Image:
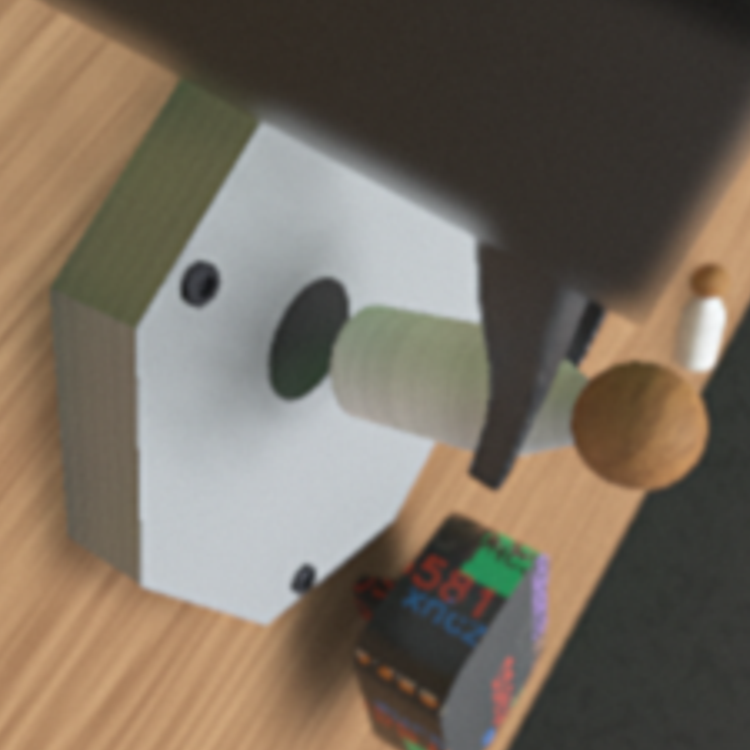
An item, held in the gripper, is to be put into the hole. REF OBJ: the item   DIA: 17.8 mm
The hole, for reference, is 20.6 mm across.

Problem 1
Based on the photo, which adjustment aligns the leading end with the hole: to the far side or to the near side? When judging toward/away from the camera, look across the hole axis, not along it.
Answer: near side
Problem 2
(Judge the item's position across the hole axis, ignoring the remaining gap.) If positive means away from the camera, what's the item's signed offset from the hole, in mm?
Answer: +3 mm
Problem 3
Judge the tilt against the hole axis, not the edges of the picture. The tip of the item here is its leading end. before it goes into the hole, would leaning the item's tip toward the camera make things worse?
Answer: no
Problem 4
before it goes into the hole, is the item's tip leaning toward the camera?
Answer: no
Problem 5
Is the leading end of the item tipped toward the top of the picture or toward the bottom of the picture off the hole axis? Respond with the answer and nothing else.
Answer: down
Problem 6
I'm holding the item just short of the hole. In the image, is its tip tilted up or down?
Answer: Down
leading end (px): [368, 361]
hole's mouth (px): [310, 340]
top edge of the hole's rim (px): [337, 279]
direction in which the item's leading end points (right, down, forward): [-0.74, -0.20, 0.65]
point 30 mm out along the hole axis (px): [478, 413]
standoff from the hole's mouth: 9 mm
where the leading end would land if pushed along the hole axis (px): [320, 340]
